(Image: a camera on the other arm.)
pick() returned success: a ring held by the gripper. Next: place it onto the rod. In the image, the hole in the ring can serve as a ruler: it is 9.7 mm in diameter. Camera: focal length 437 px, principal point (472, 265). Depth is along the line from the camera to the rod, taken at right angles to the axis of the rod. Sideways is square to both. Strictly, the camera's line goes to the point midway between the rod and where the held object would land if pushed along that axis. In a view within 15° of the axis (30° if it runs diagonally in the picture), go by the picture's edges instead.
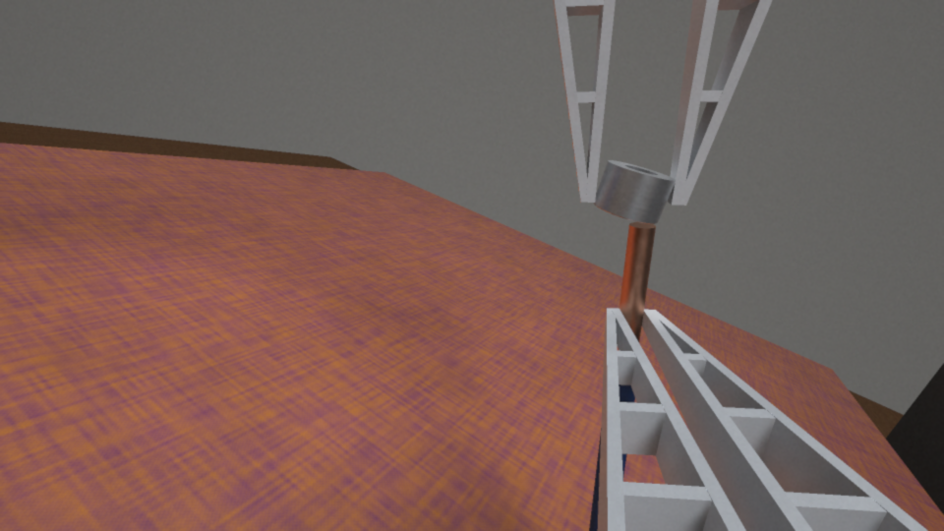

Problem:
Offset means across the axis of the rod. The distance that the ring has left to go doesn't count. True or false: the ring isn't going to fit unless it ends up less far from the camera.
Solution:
False
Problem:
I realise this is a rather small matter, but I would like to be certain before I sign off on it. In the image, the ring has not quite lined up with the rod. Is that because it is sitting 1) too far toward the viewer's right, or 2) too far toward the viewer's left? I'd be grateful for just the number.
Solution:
2
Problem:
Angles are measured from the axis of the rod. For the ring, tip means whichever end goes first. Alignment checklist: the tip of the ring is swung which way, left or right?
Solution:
left
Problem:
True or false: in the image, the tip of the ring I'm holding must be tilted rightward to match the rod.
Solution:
True
